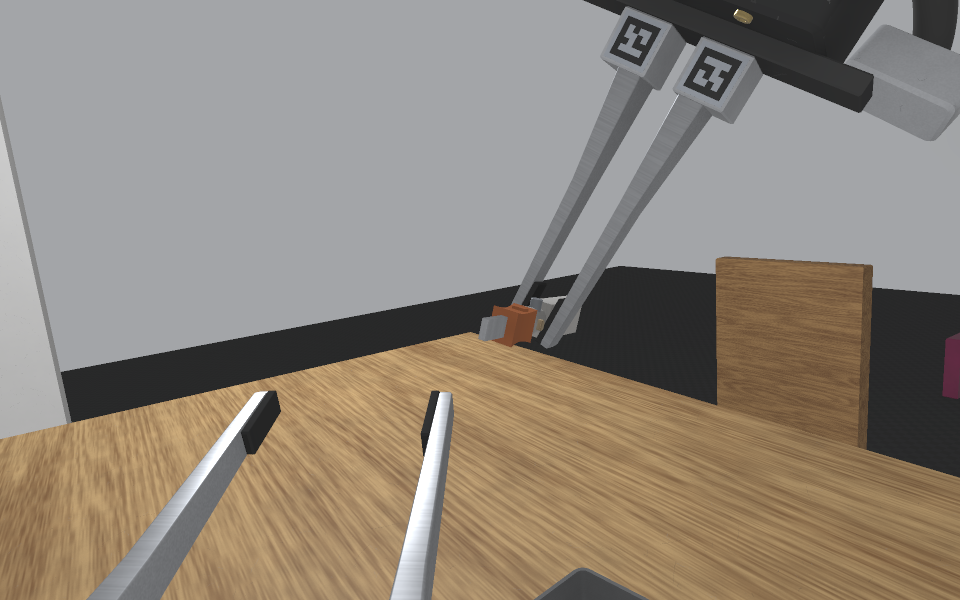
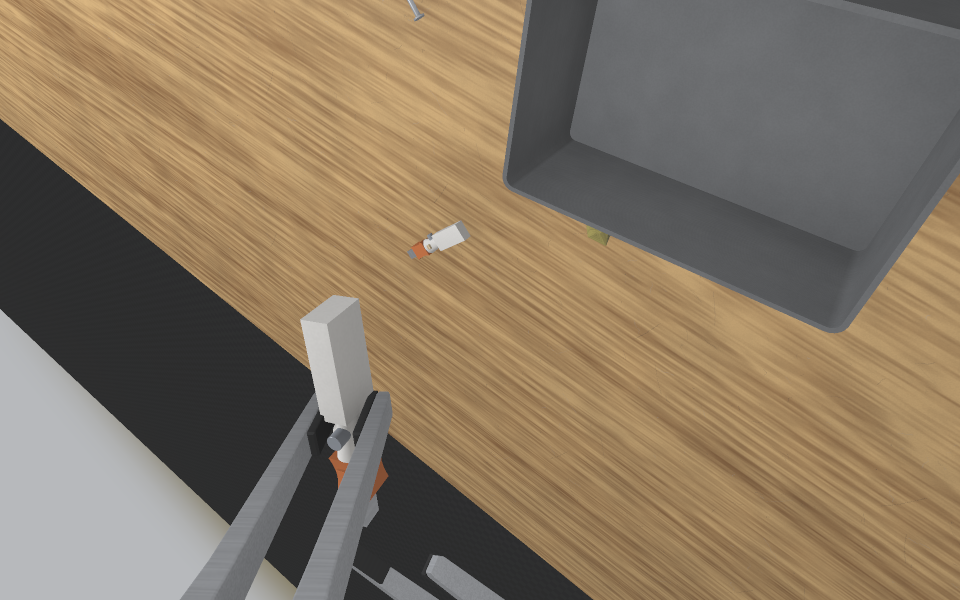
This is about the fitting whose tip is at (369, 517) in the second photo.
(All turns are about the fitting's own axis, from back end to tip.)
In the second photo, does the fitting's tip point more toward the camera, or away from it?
Away

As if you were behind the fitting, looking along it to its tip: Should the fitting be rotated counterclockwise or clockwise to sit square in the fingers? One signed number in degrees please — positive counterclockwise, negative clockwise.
+17.5
